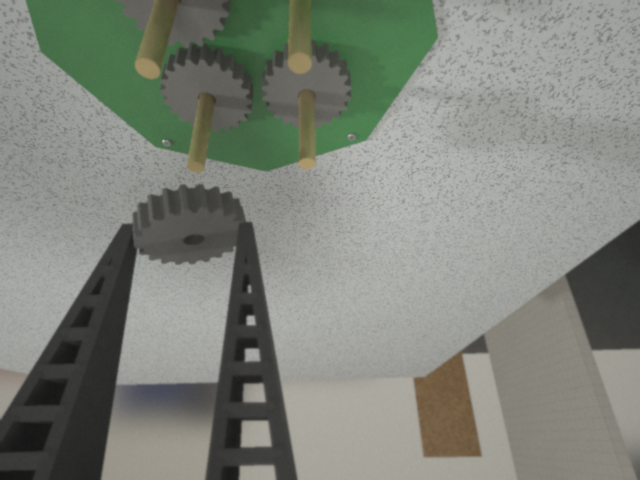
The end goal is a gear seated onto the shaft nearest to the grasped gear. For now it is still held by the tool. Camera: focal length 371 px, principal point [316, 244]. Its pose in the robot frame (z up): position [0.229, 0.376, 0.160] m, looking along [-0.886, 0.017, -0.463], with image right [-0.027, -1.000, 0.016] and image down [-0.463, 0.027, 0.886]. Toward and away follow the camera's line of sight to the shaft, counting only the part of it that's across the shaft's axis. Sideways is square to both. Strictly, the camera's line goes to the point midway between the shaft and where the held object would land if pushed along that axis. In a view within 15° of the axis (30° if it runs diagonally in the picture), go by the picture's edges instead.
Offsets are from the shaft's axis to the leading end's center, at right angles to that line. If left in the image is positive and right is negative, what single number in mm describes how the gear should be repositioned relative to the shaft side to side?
+1.0 mm
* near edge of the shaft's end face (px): [196, 162]
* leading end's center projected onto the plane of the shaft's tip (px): [197, 171]
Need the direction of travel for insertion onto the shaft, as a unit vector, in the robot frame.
[0.00, 0.00, -1.00]
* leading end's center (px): [190, 216]
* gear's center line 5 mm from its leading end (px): [192, 229]
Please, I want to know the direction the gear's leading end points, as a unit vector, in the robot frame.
[0.03, 0.26, -0.97]
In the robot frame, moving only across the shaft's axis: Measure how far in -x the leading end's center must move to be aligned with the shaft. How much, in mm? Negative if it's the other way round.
-2.4
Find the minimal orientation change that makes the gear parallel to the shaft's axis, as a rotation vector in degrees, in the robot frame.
[-15, 1, 0]
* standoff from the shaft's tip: 19.0 mm
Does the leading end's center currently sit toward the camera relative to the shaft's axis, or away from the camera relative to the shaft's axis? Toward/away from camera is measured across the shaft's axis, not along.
away
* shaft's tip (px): [195, 167]
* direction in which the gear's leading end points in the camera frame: [-0.27, -0.86, 0.43]
